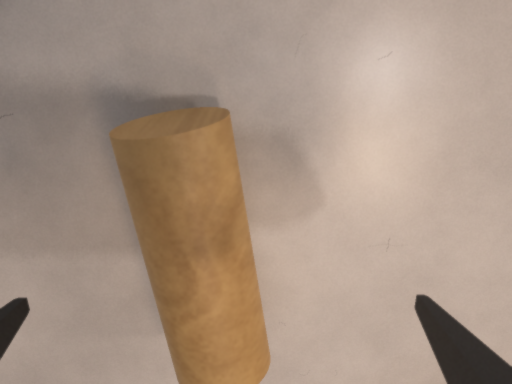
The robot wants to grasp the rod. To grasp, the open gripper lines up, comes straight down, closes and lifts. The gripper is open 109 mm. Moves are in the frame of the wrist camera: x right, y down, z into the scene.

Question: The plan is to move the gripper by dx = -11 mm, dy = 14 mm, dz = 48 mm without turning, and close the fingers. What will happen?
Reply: It's held firmly, and lifts cleanly.
